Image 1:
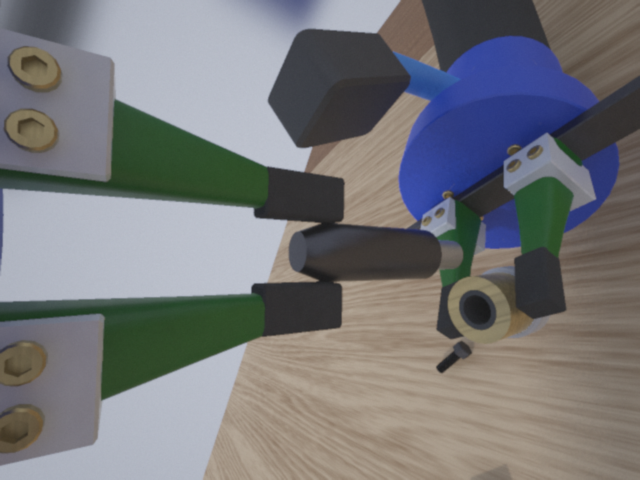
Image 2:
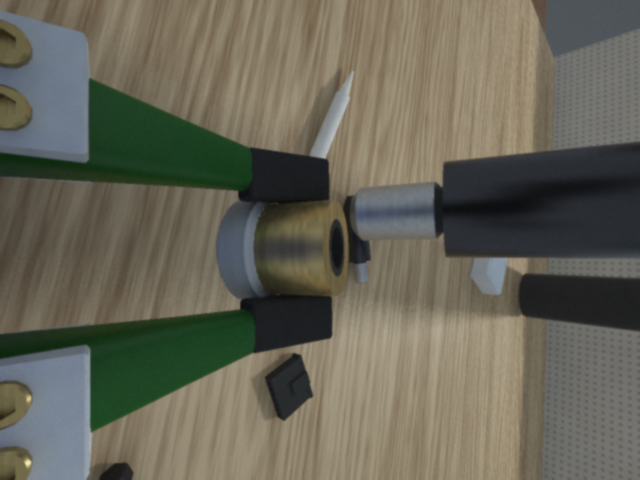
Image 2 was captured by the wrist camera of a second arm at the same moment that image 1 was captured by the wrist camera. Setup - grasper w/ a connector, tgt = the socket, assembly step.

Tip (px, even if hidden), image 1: [453, 255]
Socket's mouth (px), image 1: [476, 309]
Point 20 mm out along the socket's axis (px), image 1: [436, 320]
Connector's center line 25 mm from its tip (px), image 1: [393, 253]
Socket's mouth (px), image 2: [337, 247]
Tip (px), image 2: [355, 214]
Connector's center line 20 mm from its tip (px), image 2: [490, 207]
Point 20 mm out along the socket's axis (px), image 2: [432, 245]
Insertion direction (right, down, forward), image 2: [-0.95, 0.03, 0.31]
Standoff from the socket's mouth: 8.0 mm
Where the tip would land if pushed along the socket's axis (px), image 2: [310, 216]
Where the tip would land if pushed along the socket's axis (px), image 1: [468, 253]
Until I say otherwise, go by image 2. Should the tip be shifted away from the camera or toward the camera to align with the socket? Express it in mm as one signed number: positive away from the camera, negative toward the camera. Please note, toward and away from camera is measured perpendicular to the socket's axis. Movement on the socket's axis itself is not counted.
17.0
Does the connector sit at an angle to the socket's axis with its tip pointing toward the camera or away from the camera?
Away
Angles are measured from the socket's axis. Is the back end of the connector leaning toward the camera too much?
Yes
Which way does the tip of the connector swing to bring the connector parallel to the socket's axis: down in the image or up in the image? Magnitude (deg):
0 degrees
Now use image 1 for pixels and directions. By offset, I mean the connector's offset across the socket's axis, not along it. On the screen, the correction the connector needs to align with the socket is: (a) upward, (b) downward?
(b) downward
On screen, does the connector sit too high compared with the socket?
Yes
